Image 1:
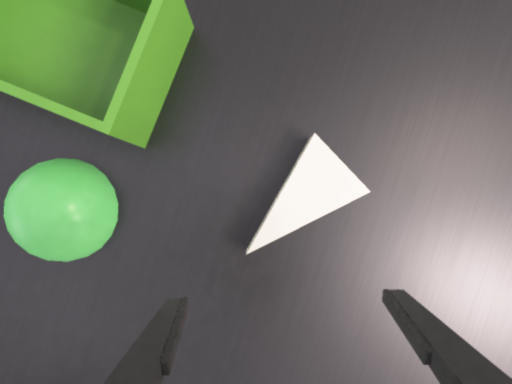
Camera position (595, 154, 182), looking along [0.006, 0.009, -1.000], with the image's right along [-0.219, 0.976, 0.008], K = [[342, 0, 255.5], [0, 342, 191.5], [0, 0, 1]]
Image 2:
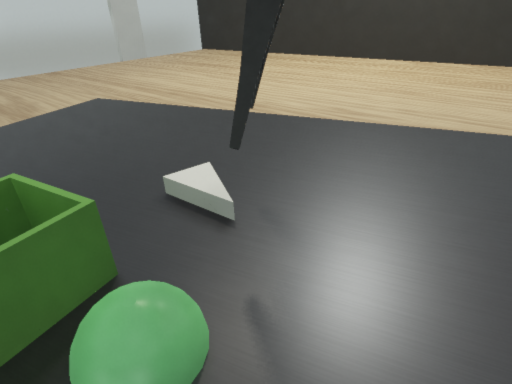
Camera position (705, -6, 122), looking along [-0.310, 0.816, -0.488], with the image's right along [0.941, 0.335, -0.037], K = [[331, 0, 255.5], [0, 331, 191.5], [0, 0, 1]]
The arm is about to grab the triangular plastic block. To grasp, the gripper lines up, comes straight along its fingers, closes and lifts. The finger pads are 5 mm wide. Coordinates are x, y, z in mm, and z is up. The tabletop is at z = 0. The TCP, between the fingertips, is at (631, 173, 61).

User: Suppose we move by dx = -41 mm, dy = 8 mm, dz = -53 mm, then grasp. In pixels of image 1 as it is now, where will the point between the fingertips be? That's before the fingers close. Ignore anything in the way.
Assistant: (309, 191)

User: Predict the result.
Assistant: It's held firmly, and lifts cleanly.

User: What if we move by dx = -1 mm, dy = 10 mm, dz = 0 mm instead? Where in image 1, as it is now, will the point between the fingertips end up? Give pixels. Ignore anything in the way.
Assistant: (314, 303)

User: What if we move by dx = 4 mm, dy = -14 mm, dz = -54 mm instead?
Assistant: (246, 266)
